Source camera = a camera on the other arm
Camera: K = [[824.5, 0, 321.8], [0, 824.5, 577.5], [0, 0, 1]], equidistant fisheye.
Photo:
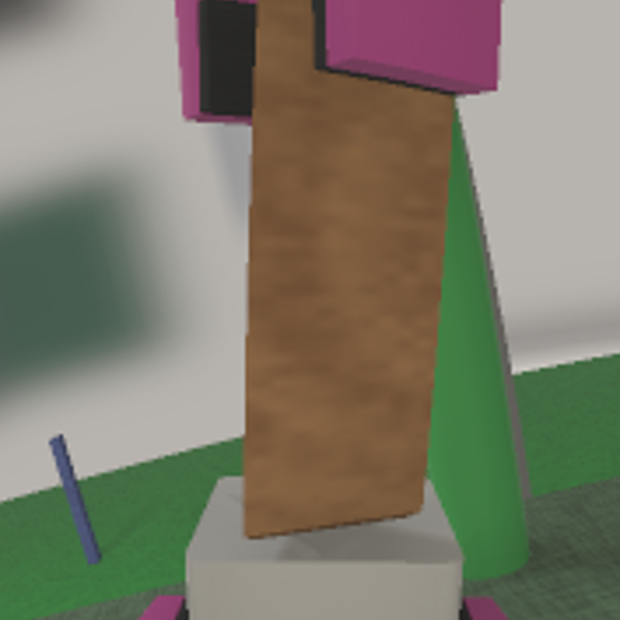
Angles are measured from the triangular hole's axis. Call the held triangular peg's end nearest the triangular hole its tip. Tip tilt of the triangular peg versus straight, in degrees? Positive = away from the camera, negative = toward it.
+3°

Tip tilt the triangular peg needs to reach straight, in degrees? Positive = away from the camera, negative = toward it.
-3°

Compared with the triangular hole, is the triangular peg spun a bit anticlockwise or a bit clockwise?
clockwise

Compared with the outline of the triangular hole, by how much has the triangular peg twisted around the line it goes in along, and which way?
Clockwise, 34°.

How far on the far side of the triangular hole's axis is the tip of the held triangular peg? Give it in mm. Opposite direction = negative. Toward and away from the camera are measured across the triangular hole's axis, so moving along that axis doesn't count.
-7.8

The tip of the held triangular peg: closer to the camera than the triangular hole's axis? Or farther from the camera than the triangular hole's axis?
Closer

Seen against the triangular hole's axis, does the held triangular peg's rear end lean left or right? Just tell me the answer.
Right

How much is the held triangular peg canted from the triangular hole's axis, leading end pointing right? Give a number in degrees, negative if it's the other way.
-2
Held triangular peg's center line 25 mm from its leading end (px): (319, 339)
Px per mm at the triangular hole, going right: 6.5
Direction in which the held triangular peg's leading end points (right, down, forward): [-0.04, 0.90, 0.43]
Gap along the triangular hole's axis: 2.6 mm
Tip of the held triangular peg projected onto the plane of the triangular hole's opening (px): (312, 529)
